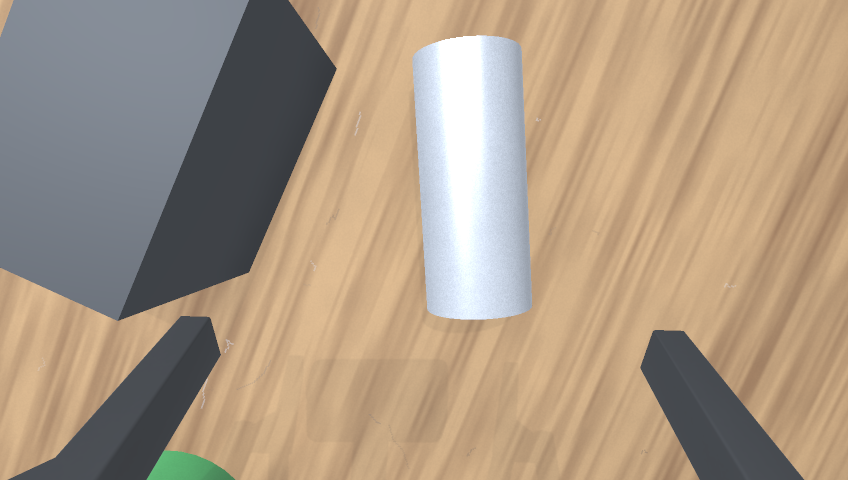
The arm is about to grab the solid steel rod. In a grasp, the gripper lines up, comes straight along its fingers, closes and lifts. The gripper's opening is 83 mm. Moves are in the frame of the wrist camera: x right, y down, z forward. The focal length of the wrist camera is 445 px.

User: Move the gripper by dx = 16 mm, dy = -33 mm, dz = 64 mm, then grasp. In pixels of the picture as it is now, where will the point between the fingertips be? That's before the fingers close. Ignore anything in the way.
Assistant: (476, 200)

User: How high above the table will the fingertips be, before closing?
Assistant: 37 mm

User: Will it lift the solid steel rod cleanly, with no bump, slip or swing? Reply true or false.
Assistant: false

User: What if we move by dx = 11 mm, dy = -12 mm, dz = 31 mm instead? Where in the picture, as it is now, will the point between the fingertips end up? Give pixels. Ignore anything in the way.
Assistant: (469, 269)

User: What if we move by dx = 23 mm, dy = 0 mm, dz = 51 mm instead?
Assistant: (501, 304)

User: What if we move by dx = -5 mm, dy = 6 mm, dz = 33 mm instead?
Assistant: (407, 335)

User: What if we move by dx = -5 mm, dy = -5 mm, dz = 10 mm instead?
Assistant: (406, 306)
